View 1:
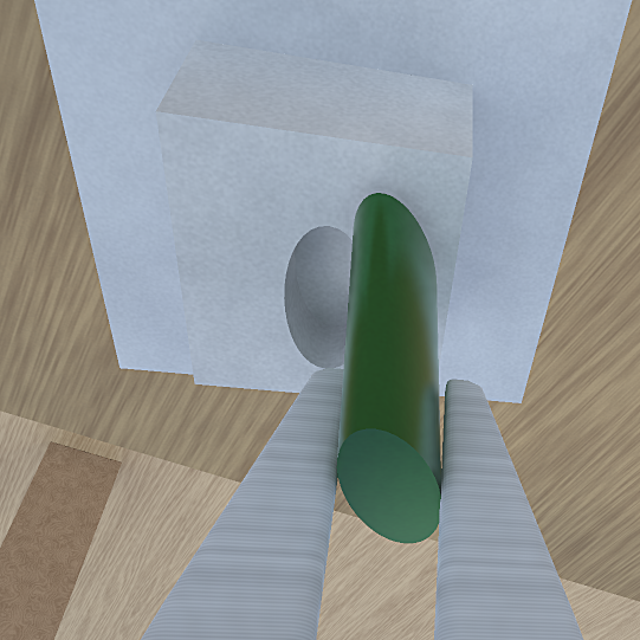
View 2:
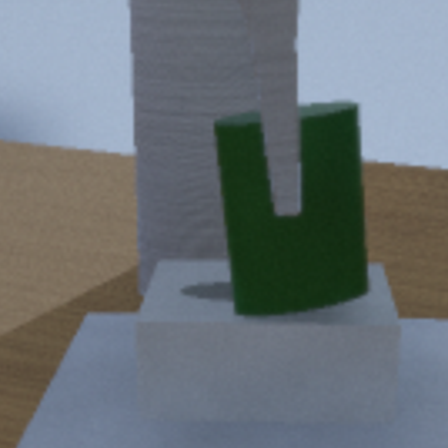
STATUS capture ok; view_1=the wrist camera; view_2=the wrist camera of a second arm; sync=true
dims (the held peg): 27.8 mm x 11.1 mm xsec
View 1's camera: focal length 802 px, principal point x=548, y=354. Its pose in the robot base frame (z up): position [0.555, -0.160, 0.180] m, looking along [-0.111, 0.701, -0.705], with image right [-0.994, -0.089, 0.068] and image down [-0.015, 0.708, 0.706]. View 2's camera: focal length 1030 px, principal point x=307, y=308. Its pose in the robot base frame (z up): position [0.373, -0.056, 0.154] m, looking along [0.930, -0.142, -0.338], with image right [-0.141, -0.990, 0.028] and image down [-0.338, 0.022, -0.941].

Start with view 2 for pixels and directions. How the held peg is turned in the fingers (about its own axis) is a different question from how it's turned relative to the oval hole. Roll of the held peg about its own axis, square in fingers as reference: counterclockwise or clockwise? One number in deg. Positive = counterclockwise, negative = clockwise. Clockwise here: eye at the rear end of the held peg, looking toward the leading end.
15

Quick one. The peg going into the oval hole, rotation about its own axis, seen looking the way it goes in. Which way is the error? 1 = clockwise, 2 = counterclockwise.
2

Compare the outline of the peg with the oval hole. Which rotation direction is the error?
Counterclockwise

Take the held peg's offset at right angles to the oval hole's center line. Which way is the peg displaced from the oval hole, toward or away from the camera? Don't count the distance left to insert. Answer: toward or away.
toward

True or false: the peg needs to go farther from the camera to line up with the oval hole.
True

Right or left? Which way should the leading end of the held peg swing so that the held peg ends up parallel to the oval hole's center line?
Left

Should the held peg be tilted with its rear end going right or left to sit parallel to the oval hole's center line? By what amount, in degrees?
Right, 6°

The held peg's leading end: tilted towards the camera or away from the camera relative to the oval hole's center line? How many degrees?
Away, 3°

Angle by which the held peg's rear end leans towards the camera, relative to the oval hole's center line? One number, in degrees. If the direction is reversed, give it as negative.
3

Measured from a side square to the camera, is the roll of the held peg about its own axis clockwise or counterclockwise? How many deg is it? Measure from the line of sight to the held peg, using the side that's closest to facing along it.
Counterclockwise, 14°

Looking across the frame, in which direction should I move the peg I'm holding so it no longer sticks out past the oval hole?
To the left.
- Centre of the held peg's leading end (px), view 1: x=396, y=265
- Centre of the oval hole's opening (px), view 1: x=327, y=303
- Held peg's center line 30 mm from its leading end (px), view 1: x=393, y=436
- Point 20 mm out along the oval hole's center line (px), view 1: x=309, y=398
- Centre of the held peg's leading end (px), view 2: x=302, y=300
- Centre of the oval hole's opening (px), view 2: x=251, y=291
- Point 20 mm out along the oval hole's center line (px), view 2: x=252, y=198
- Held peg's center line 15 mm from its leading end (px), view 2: x=296, y=229
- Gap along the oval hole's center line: 1.7 mm
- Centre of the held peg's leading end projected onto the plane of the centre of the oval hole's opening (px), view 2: x=302, y=308
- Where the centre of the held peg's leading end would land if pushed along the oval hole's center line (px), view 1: x=397, y=258
